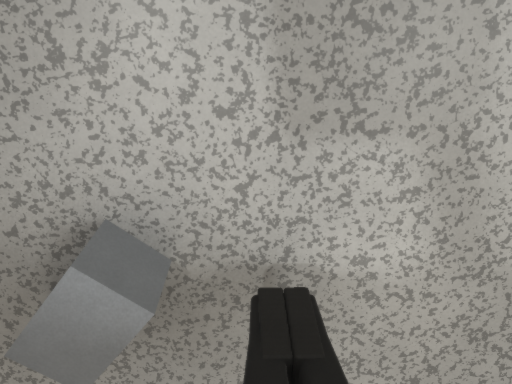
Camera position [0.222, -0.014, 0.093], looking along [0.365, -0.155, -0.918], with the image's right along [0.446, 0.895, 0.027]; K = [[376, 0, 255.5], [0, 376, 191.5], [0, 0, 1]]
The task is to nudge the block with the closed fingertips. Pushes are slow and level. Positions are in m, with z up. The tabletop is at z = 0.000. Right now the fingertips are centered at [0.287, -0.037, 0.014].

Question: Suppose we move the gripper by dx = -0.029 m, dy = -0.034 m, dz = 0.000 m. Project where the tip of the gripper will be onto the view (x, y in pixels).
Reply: [109, 277]

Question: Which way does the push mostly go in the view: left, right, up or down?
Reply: left

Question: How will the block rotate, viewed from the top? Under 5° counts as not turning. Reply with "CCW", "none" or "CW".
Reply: CCW
